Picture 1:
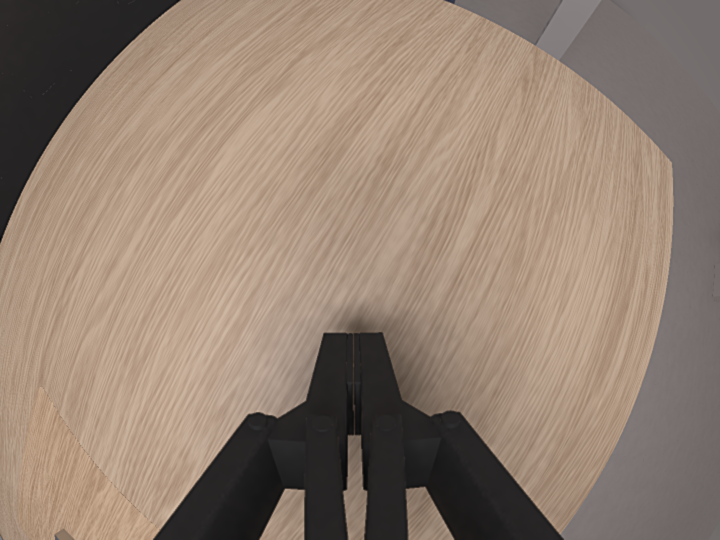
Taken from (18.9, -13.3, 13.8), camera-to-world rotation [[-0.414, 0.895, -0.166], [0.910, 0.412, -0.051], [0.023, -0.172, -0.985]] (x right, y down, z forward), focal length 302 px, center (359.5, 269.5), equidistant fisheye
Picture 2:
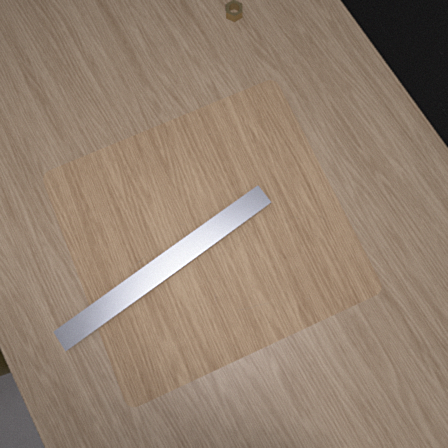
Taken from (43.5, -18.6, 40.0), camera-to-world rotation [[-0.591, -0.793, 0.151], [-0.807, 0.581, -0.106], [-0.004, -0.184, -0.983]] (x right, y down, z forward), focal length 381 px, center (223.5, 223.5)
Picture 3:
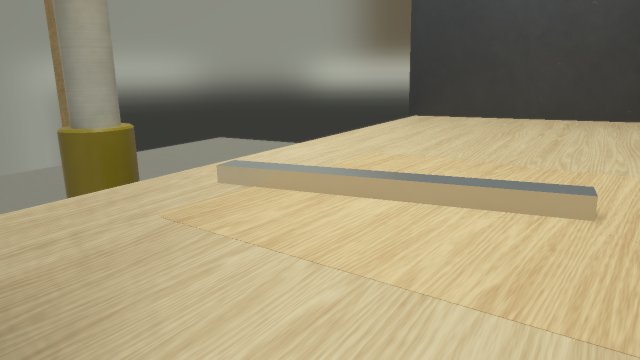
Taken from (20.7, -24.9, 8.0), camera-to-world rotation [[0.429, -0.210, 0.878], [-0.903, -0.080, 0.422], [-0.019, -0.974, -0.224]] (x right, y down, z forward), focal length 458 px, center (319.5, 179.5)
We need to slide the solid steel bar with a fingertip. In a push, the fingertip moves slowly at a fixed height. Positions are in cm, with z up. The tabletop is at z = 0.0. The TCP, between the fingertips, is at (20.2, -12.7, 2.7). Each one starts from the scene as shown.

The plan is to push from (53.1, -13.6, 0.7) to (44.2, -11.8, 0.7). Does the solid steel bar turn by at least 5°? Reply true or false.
true

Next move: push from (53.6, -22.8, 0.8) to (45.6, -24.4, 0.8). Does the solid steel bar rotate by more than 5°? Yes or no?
Yes
